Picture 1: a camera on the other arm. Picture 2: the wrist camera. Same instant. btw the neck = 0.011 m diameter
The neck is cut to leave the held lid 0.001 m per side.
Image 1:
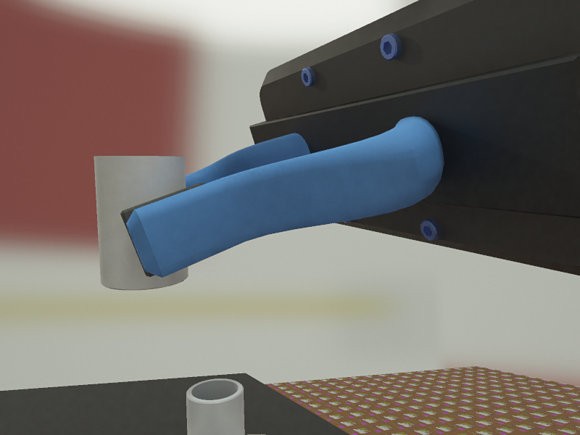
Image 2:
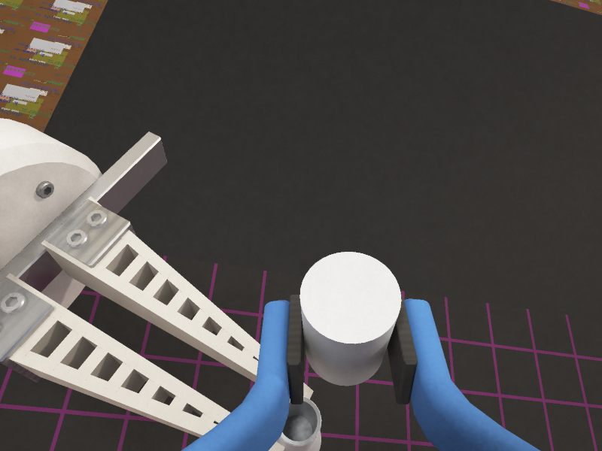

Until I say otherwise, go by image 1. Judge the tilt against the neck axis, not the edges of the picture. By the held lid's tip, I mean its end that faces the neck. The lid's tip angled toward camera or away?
away

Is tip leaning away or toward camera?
away

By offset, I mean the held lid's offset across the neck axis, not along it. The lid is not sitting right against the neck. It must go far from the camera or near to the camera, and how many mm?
Near to the camera, by 6.2 mm.

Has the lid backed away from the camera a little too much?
Yes

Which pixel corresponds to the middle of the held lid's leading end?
(145, 279)

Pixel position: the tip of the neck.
(215, 389)

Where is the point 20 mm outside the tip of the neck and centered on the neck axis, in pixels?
(212, 287)

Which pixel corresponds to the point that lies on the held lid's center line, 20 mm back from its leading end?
(141, 178)

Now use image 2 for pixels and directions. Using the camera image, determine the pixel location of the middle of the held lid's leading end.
(344, 345)

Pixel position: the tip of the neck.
(298, 420)

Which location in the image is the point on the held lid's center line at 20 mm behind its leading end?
(348, 305)

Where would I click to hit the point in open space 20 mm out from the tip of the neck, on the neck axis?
(301, 401)

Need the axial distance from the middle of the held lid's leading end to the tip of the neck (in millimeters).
21.4 mm

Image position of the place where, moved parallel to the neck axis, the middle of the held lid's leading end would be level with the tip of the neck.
(333, 373)

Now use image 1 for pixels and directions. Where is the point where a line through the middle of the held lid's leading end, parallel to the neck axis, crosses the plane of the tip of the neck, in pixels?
(149, 385)

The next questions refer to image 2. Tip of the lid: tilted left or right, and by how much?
Right by 5°

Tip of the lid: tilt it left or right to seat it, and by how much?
Left by 5°
